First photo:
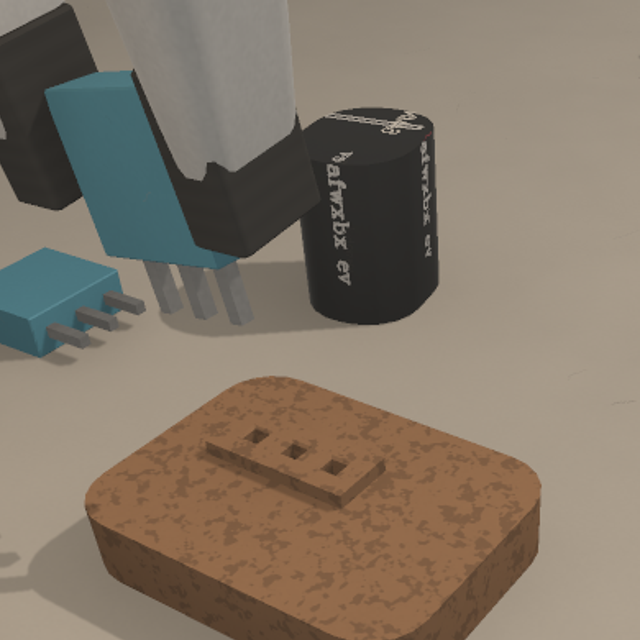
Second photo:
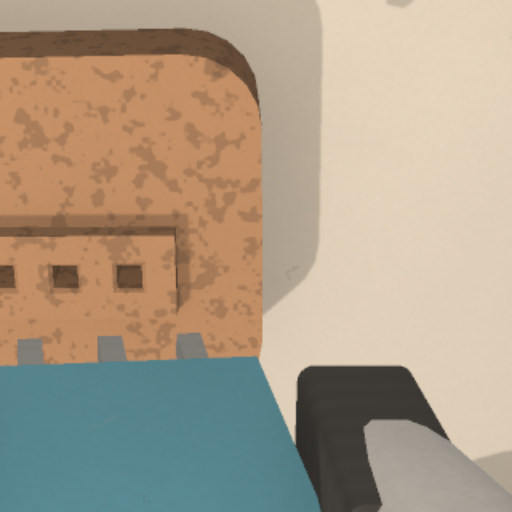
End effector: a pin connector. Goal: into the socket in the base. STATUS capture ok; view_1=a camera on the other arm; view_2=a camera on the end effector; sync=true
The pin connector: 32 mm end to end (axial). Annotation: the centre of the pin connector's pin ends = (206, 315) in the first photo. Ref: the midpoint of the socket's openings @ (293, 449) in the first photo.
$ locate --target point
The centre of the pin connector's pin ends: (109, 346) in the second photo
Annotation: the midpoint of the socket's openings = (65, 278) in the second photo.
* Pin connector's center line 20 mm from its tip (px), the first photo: (158, 175)
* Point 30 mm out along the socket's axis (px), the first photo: (267, 275)
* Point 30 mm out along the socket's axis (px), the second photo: (21, 426)
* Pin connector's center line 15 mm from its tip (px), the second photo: (126, 438)
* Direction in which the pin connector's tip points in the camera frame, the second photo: [-0.13, -0.34, 0.93]
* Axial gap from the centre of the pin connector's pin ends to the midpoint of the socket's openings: 2.4 cm
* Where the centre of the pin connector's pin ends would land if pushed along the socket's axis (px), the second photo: (129, 240)
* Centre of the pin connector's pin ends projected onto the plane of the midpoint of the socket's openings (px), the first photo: (233, 449)
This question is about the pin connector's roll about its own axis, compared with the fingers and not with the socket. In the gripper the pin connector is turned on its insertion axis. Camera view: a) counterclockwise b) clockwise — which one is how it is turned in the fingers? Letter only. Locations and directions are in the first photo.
b
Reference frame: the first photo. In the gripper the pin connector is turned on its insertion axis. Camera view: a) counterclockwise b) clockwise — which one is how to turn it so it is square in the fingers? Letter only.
a
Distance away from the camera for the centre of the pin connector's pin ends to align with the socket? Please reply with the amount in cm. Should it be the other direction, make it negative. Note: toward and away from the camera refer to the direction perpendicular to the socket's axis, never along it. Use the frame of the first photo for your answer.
-0.2
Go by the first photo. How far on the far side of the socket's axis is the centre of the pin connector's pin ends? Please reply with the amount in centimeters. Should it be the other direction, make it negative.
0.2
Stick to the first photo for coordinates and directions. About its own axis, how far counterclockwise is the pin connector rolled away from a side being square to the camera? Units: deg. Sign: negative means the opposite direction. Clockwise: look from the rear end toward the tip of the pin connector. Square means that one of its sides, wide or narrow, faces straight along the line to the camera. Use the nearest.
34
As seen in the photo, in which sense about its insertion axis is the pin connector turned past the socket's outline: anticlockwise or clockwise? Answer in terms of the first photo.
clockwise
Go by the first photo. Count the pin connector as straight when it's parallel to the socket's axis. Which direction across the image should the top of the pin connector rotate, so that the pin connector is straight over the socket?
Right
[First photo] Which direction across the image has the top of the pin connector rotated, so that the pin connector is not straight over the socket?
Left
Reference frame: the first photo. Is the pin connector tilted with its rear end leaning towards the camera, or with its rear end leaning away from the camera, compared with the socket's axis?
Away
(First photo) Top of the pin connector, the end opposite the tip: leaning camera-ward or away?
Away
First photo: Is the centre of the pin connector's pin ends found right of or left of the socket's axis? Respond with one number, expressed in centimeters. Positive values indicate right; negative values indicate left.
-0.9
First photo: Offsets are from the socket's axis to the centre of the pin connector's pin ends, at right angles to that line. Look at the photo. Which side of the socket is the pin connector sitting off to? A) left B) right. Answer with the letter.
A
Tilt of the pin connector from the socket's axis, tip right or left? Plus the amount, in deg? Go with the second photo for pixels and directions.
11° left
